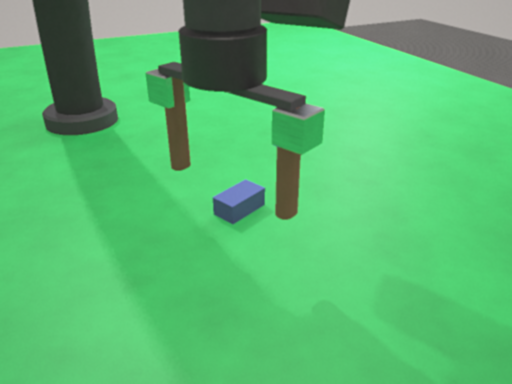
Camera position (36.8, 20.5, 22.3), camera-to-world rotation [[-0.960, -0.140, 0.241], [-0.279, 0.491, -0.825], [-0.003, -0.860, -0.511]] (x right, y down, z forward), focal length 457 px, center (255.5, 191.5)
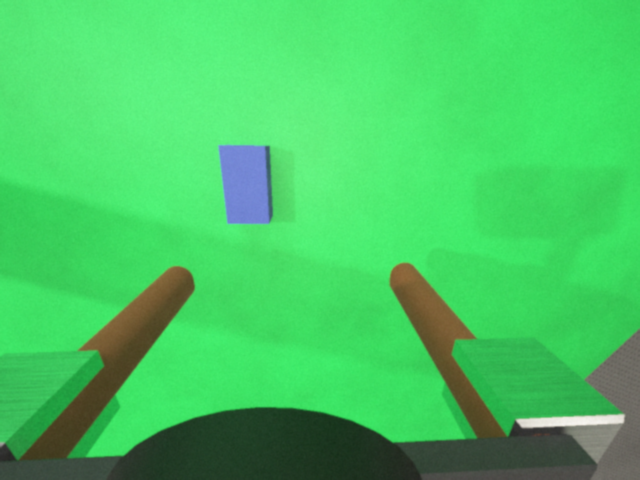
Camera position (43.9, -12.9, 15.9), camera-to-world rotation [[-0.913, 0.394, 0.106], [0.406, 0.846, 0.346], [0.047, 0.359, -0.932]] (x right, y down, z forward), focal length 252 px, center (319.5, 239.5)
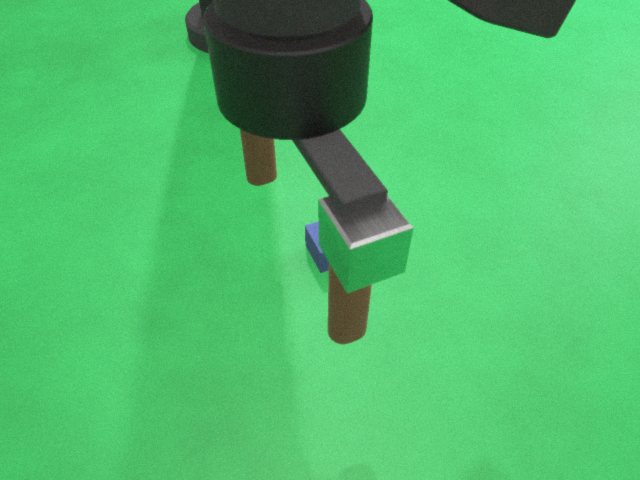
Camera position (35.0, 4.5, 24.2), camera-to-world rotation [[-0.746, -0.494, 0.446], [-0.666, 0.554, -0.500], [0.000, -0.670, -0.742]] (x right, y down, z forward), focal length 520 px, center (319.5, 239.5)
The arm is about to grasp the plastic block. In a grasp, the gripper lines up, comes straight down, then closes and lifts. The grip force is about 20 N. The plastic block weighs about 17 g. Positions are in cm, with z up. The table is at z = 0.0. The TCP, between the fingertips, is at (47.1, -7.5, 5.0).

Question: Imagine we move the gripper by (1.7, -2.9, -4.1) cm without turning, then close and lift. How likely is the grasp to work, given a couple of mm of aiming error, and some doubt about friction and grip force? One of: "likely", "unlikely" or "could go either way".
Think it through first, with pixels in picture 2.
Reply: Open fingertips: (170, 218) and (327, 217)
Their height above the table: 0.9 cm
Way in: clear.
The fingers overlap it by 0.9 cm from their tips.
Width at the pads: 2.3 cm
Once gripped, the pads press on it head-on.
Weight: about 17 g
Center of mass: (248, 184), 1.8 cm horizontally from the middle of where it's gripped
The pads can hold that.
Answer: likely
